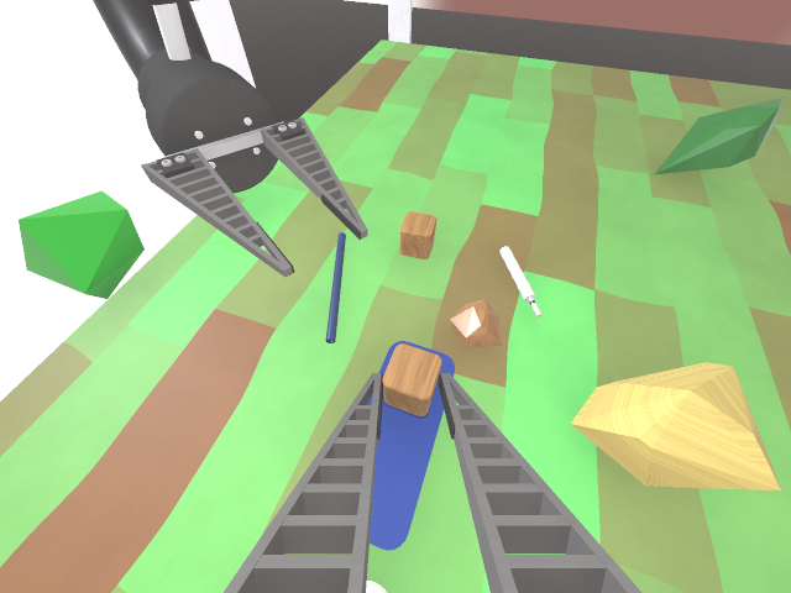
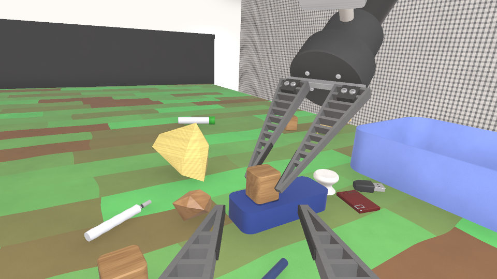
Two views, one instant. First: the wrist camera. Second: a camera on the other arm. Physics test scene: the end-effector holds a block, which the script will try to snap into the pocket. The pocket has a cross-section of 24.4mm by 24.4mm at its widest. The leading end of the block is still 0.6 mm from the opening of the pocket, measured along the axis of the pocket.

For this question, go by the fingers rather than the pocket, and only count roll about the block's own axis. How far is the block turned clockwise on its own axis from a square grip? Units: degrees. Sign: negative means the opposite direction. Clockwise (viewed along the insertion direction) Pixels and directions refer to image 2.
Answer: 20.5
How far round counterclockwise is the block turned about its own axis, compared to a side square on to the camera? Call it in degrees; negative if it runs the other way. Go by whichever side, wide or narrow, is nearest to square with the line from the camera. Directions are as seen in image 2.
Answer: 34.8
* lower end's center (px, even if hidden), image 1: (411, 389)
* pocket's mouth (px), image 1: (410, 390)
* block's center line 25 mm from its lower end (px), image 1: (413, 370)
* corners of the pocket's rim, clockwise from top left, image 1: (397, 362), (439, 377), (426, 421), (380, 404)
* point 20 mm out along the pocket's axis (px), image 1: (412, 375)
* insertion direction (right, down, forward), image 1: [0.00, 0.59, 0.81]
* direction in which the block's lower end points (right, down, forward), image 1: [0.00, 0.59, 0.81]
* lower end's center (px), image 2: (261, 196)
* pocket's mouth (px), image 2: (261, 196)
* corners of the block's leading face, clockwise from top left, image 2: (245, 193), (265, 188), (279, 199), (258, 205)
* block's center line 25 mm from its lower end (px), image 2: (263, 170)
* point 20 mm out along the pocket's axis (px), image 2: (263, 176)
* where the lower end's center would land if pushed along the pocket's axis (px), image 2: (261, 196)
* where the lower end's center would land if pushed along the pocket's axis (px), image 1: (410, 390)
